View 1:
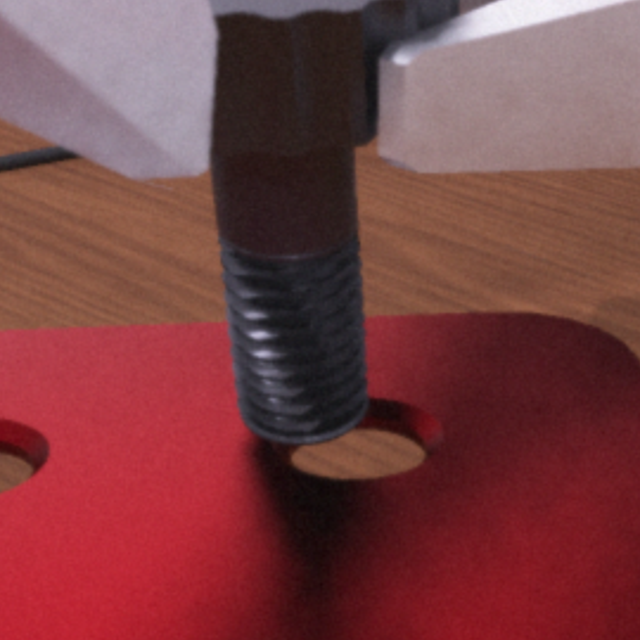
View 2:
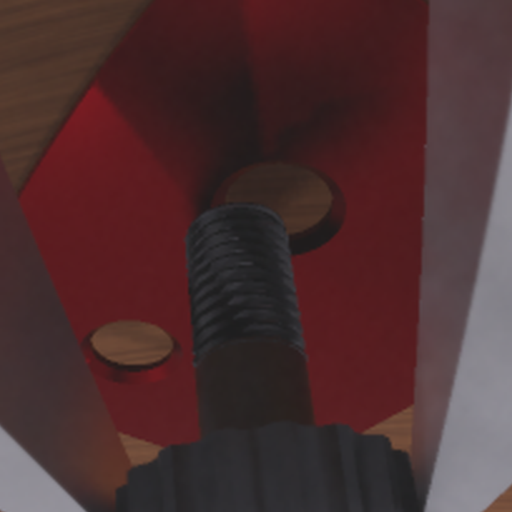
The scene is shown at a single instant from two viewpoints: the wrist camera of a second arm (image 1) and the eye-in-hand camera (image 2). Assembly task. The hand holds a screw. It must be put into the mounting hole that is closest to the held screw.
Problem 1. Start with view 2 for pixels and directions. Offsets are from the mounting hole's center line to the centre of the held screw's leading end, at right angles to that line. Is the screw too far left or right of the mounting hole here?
left
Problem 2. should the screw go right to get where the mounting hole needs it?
yes
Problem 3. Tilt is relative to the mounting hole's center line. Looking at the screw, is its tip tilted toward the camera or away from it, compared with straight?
toward
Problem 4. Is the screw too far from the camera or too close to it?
Too far from the camera, by 3 mm.
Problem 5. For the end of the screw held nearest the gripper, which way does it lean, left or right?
right
